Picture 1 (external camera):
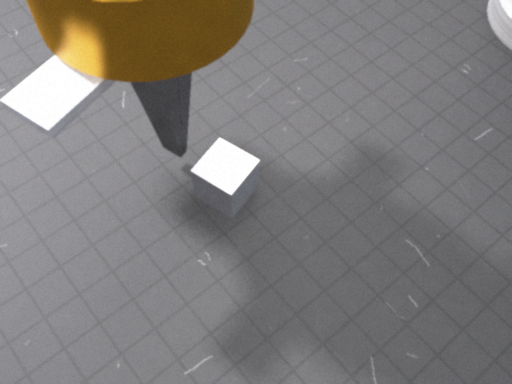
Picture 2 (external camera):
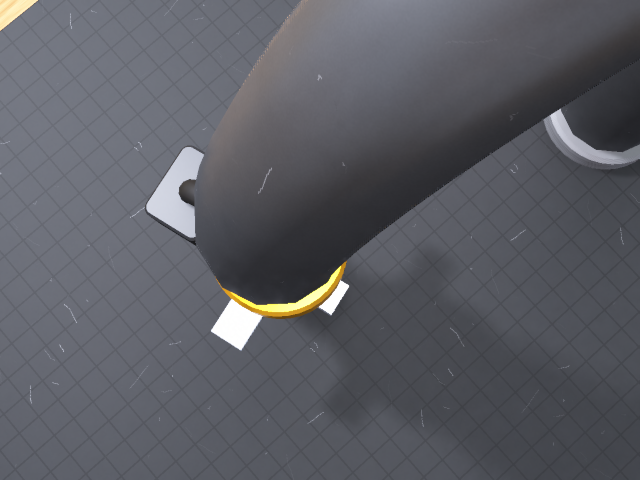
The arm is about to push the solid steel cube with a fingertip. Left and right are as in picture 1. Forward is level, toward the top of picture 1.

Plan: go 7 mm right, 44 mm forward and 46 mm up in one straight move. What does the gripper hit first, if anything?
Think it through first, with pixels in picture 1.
Path of the gripper's tip: (175, 150) to (185, 22)
Height above the table: 11 mm to 57 mm
Nothing is in the way.
Answer: Nothing
